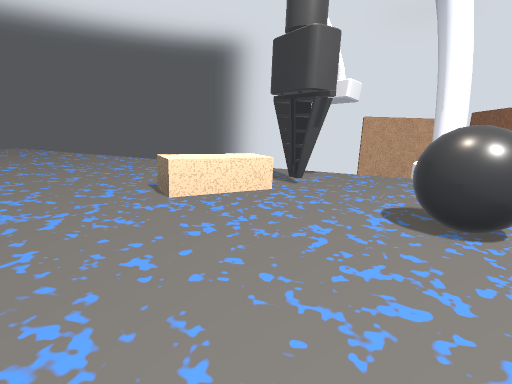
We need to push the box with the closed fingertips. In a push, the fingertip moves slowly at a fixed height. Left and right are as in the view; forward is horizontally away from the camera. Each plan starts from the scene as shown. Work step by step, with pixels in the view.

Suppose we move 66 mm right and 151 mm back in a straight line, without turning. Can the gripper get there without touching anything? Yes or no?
Path of the gripper's tip: [295, 177] to [410, 214]
Height above the table: 7 mm to 7 mm
After 137 mm, a finger hits the ball at [419, 157].
Answer: No

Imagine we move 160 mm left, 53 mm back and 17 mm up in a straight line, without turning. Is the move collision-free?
Path of the gripper's tip: [295, 177] to [150, 162]
Height above the table: 7 mm to 25 mm
After 45 mm, a finger hits the box at [264, 155].
Answer: No

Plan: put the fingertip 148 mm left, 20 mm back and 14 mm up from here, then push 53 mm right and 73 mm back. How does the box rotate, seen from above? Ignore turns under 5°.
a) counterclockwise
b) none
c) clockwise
Center of mass: [216, 172]
Path: [170, 162] to [206, 173]
Looking along the push, its line passes 27 mm right of the center of mass.
Pushing on the right turns it counterclockwise.
Answer: a

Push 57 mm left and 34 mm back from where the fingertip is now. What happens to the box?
Center of mass: [216, 172]
Path: [295, 177] to [248, 180]
The line of the push goes through the center of mass.
That leaves almost no lever to turn it.
Answer: It slides along with almost no turn.
